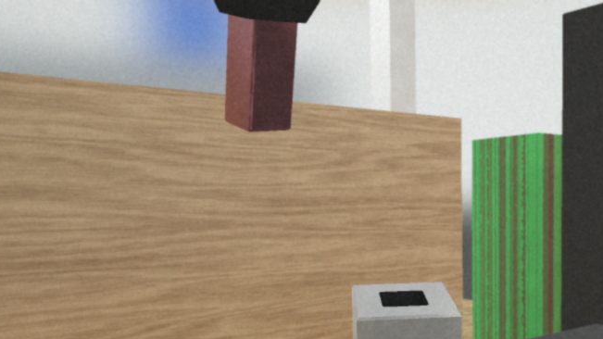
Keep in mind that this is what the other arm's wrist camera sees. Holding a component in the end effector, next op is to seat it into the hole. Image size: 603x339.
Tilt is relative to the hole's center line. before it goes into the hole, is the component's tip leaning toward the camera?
no
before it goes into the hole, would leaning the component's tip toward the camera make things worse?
no
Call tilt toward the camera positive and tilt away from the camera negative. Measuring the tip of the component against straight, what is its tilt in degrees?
-7°
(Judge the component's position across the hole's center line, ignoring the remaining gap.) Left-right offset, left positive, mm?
22 mm
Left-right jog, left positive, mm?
-22 mm
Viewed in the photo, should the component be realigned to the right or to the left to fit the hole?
Right
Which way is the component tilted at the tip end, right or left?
Left
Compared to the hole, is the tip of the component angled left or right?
Left.
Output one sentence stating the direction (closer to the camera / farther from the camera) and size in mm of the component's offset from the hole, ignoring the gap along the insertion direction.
The component is 2 mm closer to the camera.
